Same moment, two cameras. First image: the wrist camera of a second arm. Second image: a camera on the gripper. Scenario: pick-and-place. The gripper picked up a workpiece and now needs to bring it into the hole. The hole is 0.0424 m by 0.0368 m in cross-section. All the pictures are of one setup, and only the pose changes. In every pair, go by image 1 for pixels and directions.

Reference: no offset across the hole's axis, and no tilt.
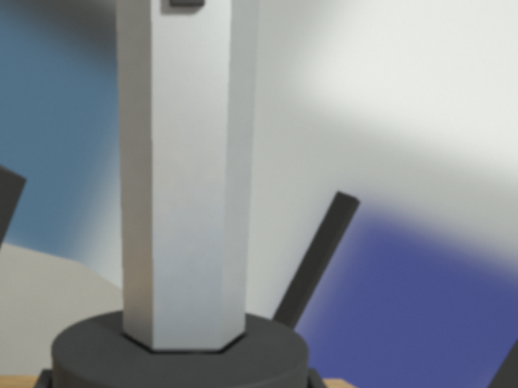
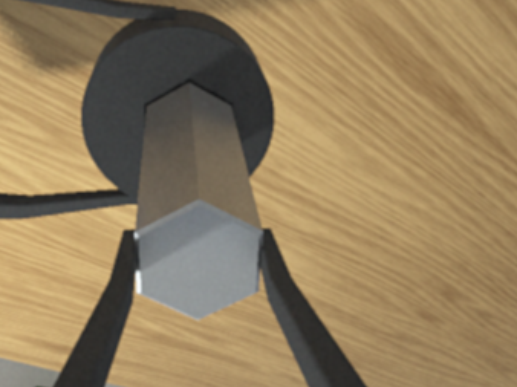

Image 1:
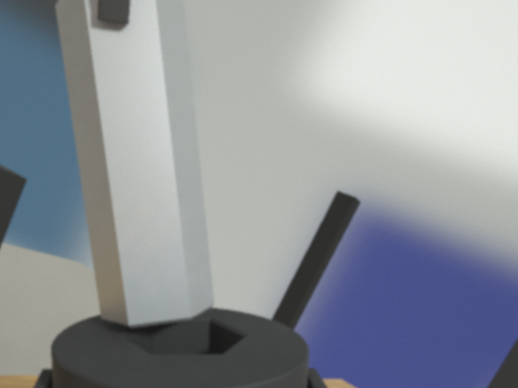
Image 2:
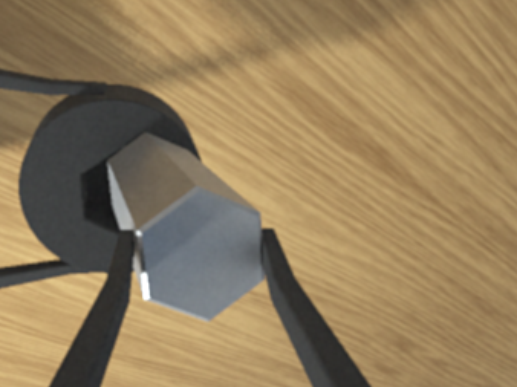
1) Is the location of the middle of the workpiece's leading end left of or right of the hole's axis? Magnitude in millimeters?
9 mm left

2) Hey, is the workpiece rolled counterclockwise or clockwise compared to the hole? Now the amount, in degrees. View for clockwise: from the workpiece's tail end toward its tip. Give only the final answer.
2° counterclockwise

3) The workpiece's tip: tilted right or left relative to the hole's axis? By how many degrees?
7° right

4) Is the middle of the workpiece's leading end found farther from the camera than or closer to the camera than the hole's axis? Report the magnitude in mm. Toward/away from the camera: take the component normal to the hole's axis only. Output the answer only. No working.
12 mm farther

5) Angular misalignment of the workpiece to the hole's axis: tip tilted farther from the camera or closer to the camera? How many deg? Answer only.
5° closer
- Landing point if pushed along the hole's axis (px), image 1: (158, 324)
